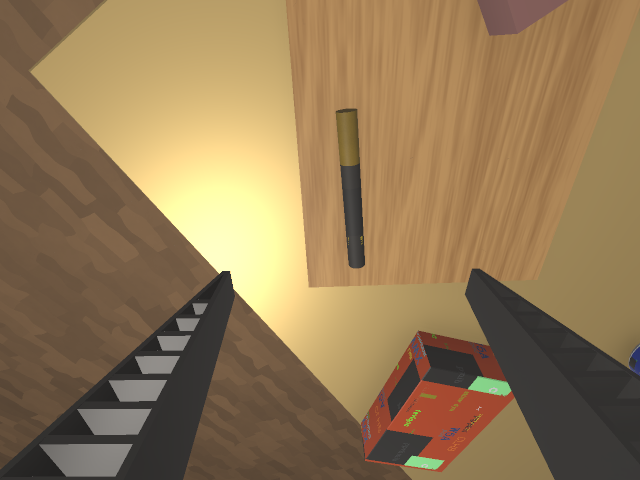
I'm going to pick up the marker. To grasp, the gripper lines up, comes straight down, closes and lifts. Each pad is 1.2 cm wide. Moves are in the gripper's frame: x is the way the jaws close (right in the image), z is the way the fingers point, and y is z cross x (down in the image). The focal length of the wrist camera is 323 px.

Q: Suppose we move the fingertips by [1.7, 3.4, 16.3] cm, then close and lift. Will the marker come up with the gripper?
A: Yes

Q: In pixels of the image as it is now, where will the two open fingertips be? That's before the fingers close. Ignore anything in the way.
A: [302, 195] and [404, 194]

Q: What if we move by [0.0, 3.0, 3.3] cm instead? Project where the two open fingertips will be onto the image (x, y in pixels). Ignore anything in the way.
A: [257, 288] and [429, 287]

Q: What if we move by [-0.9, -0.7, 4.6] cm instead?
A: [235, 211] and [415, 209]

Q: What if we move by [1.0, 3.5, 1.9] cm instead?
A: [274, 317] and [457, 316]

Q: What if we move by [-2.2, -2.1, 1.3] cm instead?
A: [172, 219] and [406, 217]

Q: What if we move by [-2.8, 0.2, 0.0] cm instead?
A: [158, 287] and [391, 285]

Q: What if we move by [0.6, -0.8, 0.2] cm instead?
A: [247, 262] and [487, 260]

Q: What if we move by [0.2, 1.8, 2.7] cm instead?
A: [256, 276] and [441, 275]

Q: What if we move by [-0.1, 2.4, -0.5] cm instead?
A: [236, 339] and [458, 338]
